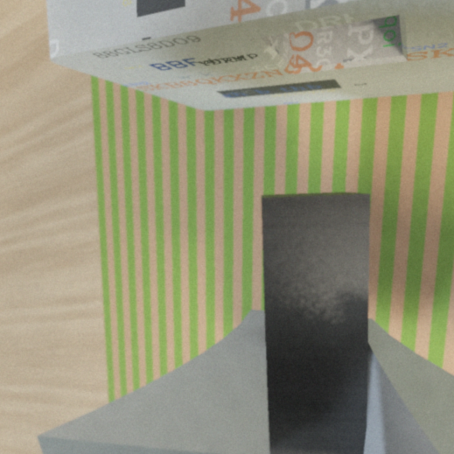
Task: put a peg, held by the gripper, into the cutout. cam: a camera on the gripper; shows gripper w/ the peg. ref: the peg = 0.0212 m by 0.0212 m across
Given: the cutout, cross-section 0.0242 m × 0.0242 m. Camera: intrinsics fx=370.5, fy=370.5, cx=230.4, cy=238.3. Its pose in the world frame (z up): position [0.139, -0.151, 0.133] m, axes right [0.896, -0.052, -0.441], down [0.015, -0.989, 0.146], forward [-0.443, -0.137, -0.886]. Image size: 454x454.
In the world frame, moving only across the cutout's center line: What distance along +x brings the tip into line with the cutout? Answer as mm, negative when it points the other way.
+4.8
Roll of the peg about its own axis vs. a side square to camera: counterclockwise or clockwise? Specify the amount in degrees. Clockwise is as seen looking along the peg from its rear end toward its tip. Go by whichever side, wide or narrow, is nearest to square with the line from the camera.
Clockwise, 7°
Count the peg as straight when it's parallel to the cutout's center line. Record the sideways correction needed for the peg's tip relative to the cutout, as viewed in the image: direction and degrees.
Right, 3°
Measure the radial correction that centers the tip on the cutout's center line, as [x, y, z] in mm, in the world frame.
[4.8, -0.3, 2.5]
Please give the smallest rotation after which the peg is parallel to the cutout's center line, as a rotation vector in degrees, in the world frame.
[0, 0, -3]
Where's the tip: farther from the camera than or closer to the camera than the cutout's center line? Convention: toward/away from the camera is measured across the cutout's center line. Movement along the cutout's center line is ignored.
Farther
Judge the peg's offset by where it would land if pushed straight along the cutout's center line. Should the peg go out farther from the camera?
No
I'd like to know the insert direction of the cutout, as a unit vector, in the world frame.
[0.07, 1.00, 0.00]
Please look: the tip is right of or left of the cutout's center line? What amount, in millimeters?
Left, 4.1 mm
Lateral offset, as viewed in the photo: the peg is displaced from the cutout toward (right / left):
Left
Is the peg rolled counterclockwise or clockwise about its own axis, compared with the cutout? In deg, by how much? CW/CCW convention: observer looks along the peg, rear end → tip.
Clockwise, 22°
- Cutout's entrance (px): x=335, y=51
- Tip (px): x=308, y=194
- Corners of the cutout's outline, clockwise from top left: x=256, y=40, x=398, y=17, x=402, y=60, x=294, y=72
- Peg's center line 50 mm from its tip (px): x=310, y=399
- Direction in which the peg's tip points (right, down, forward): [-0.04, -0.99, -0.14]
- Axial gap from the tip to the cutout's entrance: 28.9 mm
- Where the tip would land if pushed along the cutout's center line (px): x=314, y=57
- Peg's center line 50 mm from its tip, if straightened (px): x=299, y=396
